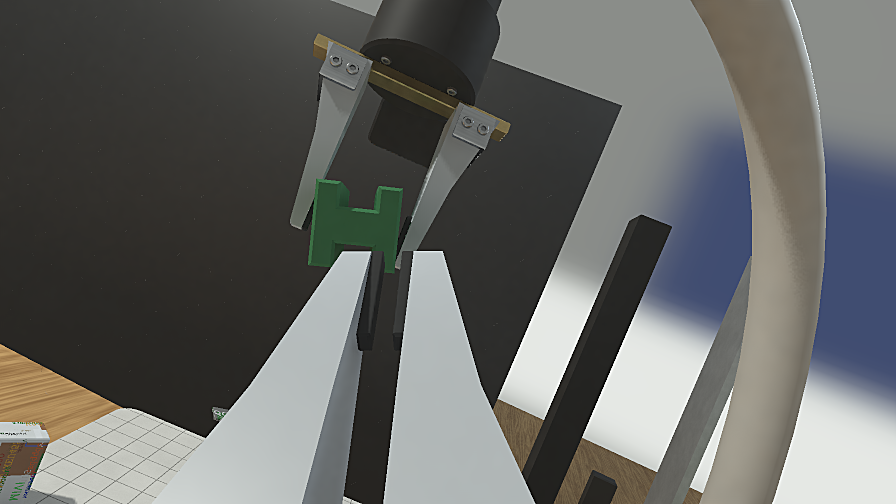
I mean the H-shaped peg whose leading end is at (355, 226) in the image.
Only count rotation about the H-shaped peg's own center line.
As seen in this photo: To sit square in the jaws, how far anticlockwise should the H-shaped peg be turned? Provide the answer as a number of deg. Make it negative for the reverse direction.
-17
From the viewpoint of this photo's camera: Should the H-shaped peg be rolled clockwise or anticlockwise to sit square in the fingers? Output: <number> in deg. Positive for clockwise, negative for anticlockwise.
17
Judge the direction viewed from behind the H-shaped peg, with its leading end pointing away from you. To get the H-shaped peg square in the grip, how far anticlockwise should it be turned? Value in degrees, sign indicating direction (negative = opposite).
17
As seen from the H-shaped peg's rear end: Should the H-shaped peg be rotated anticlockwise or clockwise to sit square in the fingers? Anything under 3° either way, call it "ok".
anticlockwise
